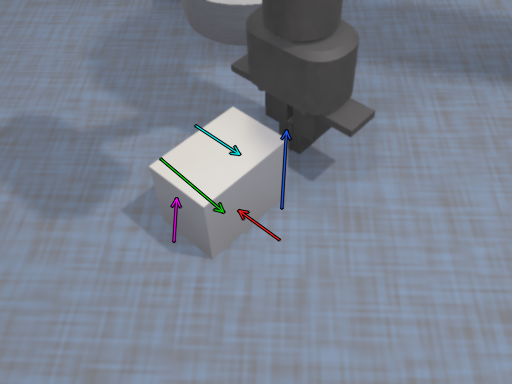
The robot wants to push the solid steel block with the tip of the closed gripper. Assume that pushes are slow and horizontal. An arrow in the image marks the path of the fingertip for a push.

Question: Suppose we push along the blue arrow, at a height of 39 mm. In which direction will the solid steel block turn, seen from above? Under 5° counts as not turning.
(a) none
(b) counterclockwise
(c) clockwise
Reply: b
